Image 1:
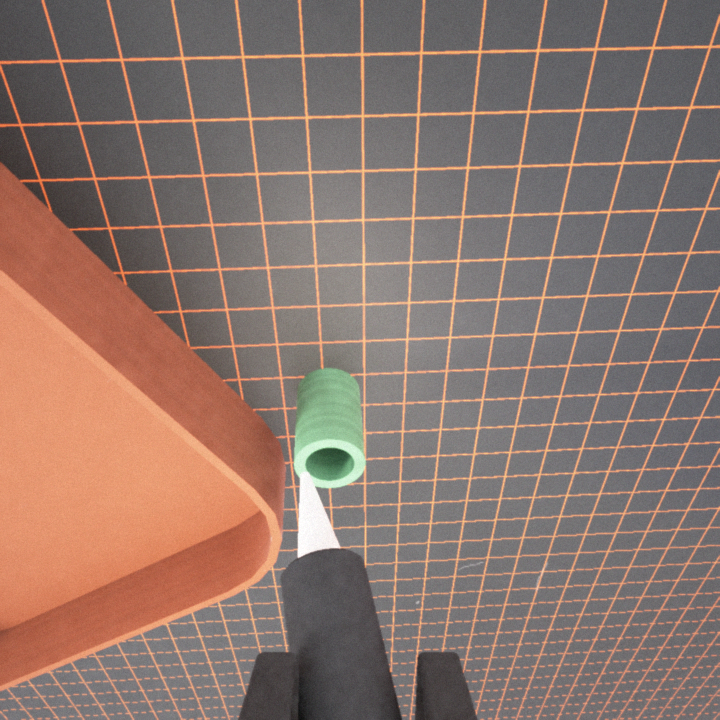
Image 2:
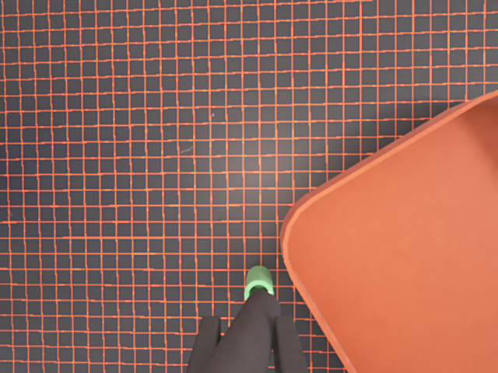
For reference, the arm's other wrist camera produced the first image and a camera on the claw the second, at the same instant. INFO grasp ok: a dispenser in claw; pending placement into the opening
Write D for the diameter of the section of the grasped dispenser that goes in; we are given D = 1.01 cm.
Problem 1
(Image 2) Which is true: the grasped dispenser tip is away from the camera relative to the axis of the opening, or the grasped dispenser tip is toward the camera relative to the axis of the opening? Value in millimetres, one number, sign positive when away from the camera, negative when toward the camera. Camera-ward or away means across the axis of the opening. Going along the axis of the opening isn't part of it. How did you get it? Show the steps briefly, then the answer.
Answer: Image 2: tip at (269, 293), opening at (258, 294)
Image 1: tip at (304, 474), opening at (329, 464)
Let g be the gap along the axis, d the offset away from image 2's camera, and s the offset to the right in image 2
s ≈ 5.9 mm
In image 2 it looks -1.0 mm out along the axis: 0.4 g + 0.92 d - 0.04 s = -1.0
In image 1 it looks 2.1 mm out along the axis: 0.74 g - 0.67 d + 0.03 s = 2.1
Solving: g = 1.3 mm, d = -1.4 mm
Answer: -1.4
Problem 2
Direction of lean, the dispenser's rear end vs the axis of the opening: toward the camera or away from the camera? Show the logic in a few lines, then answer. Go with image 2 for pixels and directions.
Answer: Tip at (269, 293)
50 mm back along its center line: (251, 334)
If it were straight, that would be at (273, 350)
The difference has a component of 13.8 px toward the camera
At about 2.61 px/mm, that's 13.8 / 2.61 = 5.3 mm
Its rear end leans asin(5.3 / 50) = 6° that way, so its tip points away from the camera
Answer: toward
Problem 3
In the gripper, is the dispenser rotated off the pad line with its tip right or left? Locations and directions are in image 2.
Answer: right
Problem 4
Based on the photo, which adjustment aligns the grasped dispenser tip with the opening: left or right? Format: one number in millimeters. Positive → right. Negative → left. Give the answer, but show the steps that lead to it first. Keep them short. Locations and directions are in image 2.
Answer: Tip at (269, 293), opening at (258, 294)
Gap along the axis ≈ 1.3 mm
Pushed straight in, it lands at (269, 292)
Its miss has a component of 10.4 px right
Scale that way ≈ 1.77 px/mm
Offset = 10.4 / 1.77 = 5.9 mm
Answer: -5.9
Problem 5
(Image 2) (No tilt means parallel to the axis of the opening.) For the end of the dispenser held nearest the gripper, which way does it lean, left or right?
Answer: left
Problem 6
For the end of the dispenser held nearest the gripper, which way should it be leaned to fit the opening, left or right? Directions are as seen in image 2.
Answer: right
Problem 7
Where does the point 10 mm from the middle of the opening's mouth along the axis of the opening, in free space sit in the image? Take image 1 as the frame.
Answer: (330, 499)
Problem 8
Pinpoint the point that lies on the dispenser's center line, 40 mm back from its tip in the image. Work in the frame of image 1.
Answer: (337, 650)
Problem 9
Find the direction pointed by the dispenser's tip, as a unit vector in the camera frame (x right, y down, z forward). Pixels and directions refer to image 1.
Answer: [-0.21, -0.68, 0.70]
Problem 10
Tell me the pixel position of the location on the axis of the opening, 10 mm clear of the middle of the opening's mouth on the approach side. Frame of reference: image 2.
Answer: (258, 302)
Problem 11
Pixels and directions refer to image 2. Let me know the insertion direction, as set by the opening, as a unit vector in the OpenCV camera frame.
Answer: [0.05, -0.02, 1.00]
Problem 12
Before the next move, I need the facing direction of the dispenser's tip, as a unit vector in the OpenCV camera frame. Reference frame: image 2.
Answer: [0.21, 0.08, 0.97]
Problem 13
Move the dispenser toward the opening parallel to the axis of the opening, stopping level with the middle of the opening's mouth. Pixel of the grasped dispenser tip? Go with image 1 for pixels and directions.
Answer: (305, 470)
